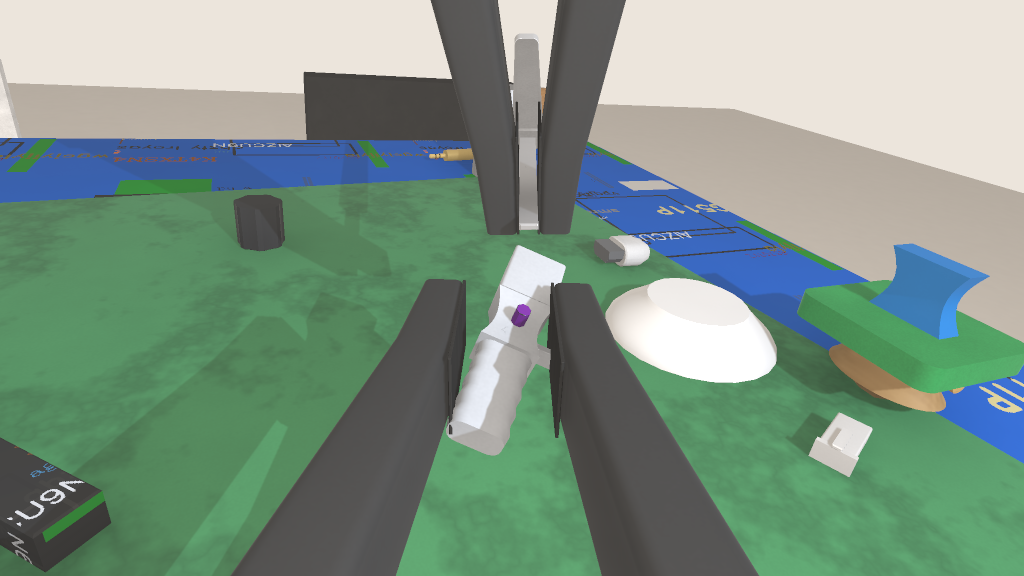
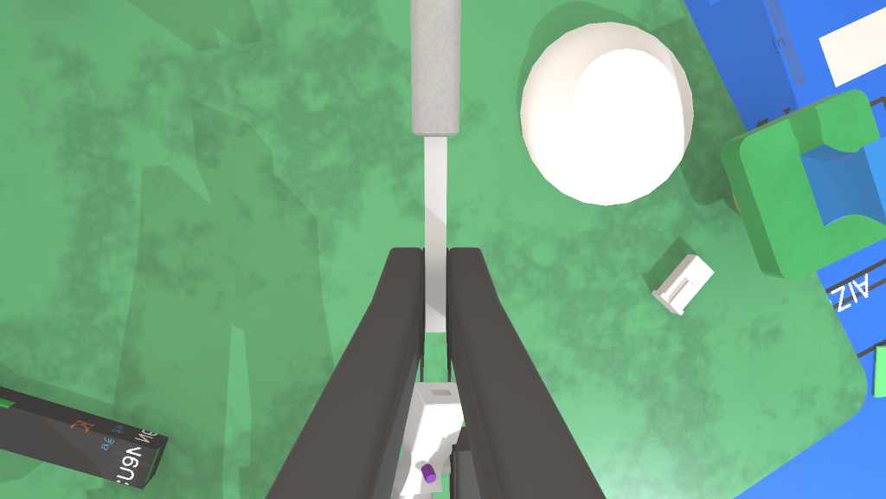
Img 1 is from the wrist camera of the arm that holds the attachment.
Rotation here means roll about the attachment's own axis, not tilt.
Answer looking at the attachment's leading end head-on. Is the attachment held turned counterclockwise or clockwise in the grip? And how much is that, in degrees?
18° counterclockwise

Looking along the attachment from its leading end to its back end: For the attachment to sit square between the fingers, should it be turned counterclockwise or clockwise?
clockwise

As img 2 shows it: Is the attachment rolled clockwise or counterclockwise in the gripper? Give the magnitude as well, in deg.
18° counterclockwise
